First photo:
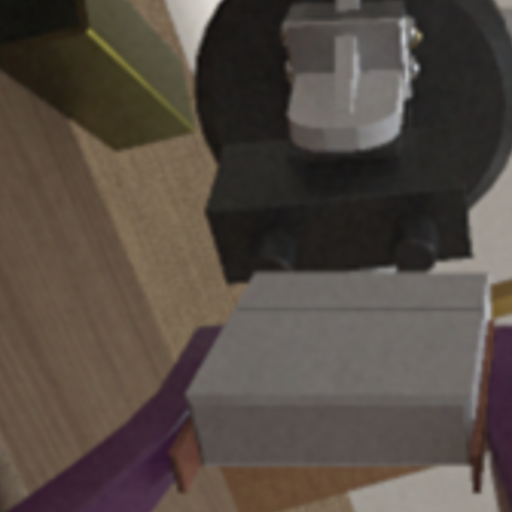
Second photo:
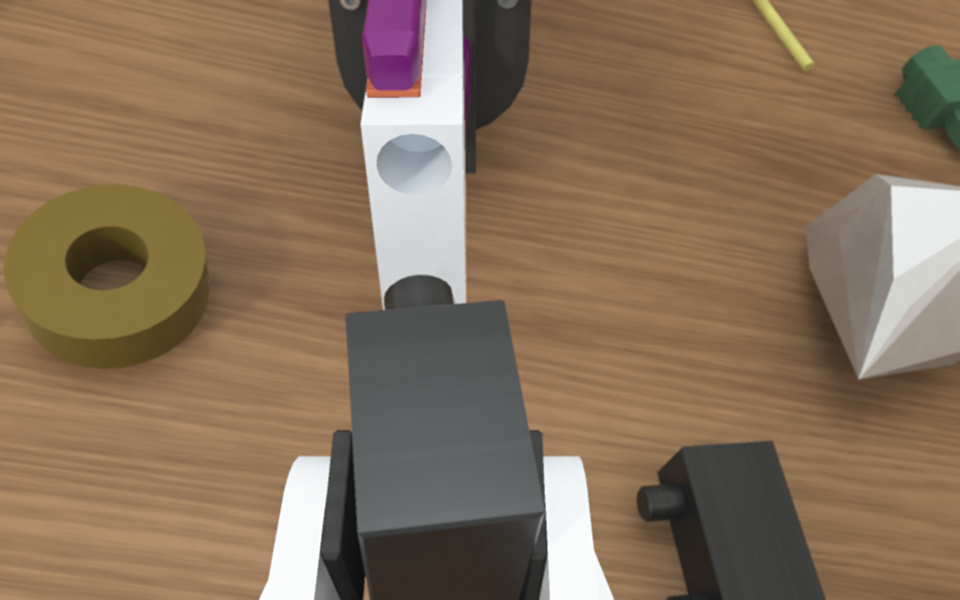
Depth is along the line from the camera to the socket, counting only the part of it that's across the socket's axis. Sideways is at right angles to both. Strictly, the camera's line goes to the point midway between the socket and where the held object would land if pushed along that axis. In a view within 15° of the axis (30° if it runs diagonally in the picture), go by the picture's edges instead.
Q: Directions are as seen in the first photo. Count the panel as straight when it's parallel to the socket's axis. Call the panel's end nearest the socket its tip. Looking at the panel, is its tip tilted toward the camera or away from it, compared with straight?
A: away
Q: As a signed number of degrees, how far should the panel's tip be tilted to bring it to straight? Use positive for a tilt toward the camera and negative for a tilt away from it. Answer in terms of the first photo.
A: +4°
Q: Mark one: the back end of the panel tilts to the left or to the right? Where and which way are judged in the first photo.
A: left
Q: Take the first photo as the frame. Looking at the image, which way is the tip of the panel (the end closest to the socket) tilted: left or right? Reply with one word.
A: right
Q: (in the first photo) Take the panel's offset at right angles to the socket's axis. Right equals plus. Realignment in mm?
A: 7.2 mm
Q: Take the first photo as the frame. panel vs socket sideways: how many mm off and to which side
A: 7.2 mm, left
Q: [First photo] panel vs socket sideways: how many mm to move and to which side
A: 7.2 mm, right
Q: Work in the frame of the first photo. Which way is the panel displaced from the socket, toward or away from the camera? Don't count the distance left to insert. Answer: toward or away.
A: away
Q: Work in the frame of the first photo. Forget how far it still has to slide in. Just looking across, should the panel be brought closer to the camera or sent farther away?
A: closer
